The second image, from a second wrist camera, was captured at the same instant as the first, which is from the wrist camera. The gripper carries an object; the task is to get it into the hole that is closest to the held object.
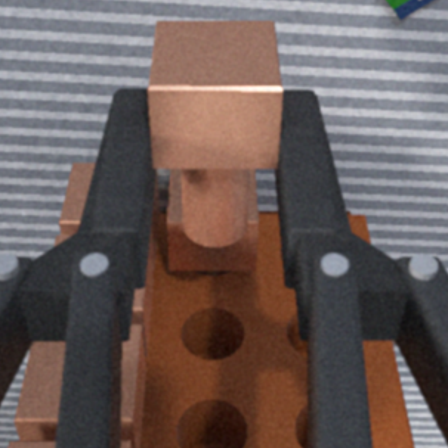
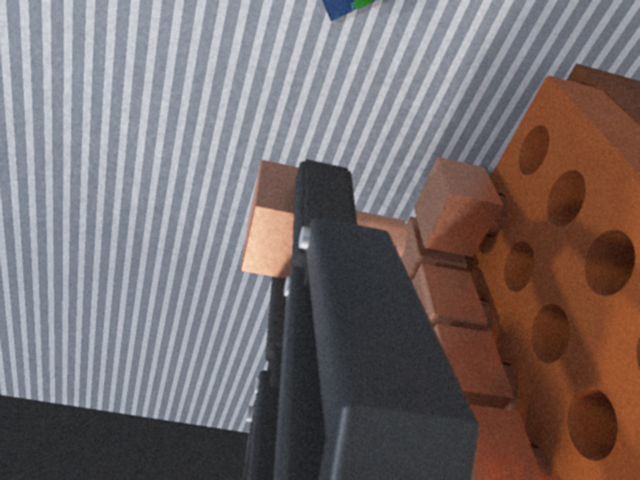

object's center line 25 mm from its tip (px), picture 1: [215, 147]
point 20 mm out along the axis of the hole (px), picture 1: [212, 289]

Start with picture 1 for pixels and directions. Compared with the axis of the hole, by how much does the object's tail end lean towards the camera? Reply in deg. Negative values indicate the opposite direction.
0
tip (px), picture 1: [215, 223]

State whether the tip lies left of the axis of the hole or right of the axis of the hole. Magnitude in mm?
0.7 mm right

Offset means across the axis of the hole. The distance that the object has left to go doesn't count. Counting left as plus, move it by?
0.7 mm
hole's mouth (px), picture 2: [518, 266]
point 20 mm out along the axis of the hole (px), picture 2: [468, 256]
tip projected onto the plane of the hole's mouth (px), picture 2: [520, 266]

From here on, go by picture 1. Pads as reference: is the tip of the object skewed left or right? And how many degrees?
0°

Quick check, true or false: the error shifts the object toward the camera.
True

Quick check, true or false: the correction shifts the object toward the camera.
False
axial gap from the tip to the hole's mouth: 47.2 mm
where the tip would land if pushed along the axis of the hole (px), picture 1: [215, 335]
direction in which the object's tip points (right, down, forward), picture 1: [-0.01, 0.77, 0.64]
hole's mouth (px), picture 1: [212, 333]
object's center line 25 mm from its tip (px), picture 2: [327, 229]
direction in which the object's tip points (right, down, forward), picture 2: [0.97, 0.18, 0.17]
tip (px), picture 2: [397, 242]
